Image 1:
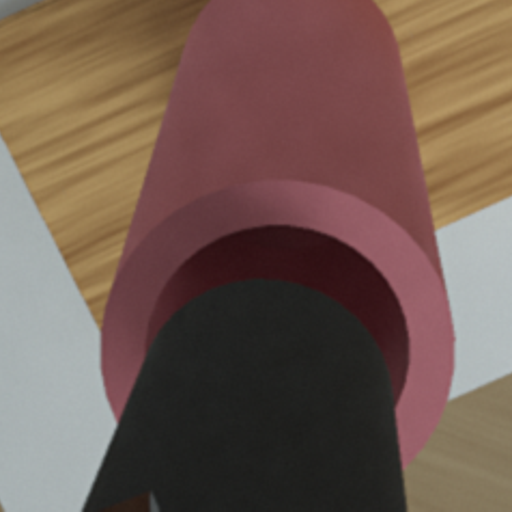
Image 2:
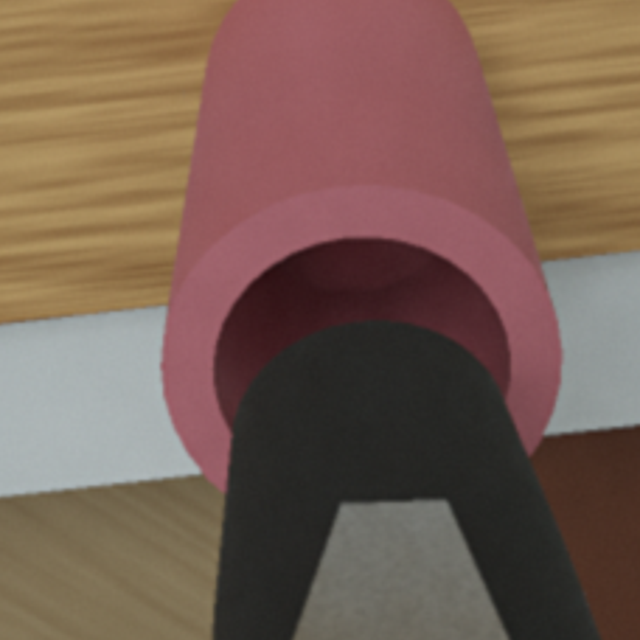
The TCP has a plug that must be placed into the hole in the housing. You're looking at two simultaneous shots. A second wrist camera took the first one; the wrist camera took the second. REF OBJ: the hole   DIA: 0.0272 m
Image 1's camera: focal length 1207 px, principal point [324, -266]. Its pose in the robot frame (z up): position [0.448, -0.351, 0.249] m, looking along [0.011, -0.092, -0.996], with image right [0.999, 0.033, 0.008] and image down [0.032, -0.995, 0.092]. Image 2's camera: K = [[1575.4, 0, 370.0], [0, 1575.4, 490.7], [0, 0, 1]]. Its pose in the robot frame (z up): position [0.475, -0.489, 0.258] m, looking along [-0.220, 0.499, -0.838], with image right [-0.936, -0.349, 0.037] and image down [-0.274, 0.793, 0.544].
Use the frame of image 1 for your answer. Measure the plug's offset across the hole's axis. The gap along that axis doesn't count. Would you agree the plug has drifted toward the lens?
Yes
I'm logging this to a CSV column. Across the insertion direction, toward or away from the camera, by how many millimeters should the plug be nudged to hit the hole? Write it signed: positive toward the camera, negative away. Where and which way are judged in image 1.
-1.2
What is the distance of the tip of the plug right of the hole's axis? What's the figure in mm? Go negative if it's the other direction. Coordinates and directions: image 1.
-1.0
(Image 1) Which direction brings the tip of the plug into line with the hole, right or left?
Right
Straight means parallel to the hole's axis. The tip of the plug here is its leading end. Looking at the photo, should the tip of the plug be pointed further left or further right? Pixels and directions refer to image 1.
It should be pointed further left.
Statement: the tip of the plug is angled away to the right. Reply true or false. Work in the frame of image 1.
true
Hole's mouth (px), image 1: [277, 352]
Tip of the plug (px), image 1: [265, 402]
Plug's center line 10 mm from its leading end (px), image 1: [255, 476]
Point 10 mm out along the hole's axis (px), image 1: [274, 416]
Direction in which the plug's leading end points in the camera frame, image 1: [0.04, -0.09, 1.00]
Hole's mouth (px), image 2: [362, 374]
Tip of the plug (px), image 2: [371, 444]
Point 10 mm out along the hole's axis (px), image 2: [366, 430]
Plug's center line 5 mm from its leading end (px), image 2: [376, 476]
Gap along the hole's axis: 9.8 mm
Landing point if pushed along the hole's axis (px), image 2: [367, 389]
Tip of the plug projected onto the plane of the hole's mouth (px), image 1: [269, 340]
